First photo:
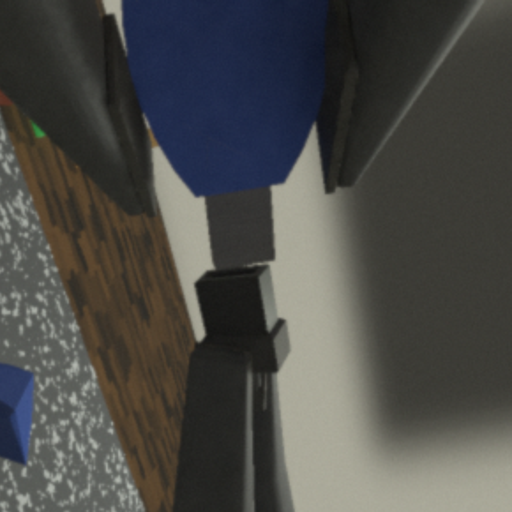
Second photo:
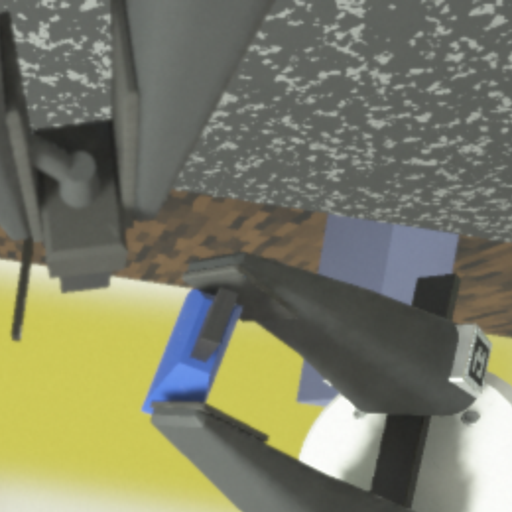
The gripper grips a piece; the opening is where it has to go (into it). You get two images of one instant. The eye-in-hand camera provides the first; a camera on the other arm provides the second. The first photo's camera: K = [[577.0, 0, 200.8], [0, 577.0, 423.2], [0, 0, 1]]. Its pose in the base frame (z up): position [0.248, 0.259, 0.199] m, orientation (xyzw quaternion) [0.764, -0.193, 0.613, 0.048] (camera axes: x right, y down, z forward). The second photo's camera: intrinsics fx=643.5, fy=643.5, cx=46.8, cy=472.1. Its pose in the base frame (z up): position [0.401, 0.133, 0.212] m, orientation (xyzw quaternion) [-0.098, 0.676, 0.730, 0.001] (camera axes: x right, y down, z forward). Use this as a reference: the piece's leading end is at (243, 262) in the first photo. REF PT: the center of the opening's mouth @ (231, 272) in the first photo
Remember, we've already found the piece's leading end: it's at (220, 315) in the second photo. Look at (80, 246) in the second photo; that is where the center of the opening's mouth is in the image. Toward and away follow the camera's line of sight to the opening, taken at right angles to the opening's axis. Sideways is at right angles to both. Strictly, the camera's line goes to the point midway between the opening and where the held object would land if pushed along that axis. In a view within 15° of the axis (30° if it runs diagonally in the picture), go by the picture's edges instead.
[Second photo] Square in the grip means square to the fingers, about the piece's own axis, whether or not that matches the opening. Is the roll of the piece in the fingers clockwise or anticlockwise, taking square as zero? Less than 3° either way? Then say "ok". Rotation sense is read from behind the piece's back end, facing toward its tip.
anticlockwise
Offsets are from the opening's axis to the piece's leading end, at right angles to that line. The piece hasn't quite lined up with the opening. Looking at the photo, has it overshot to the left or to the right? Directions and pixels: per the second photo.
It has overshot to the right.
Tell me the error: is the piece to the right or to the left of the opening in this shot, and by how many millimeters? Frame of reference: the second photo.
To the right, 28.4 millimeters
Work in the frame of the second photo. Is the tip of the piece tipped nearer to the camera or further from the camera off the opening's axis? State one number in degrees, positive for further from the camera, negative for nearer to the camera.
5
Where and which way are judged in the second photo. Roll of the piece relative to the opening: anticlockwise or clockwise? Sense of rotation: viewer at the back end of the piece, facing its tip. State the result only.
anticlockwise
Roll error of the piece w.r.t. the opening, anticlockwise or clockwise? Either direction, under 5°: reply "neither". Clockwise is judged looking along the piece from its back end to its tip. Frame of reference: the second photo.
anticlockwise
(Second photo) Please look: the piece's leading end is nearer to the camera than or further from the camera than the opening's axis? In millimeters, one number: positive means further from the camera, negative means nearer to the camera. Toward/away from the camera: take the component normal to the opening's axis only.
-0.5
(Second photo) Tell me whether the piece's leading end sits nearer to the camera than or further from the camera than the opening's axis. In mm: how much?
0.5 mm nearer
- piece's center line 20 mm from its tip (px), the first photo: (232, 141)
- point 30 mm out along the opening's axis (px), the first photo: (203, 131)
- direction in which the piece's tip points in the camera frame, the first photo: [0.13, 0.84, 0.52]
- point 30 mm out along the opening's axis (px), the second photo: (80, 292)
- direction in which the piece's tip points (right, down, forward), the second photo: [-0.05, -0.09, -0.99]
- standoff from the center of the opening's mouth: 9.4 mm
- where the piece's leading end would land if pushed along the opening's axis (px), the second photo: (231, 302)
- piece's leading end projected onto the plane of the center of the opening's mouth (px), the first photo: (252, 311)
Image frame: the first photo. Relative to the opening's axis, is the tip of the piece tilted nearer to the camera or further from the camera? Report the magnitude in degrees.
1° further
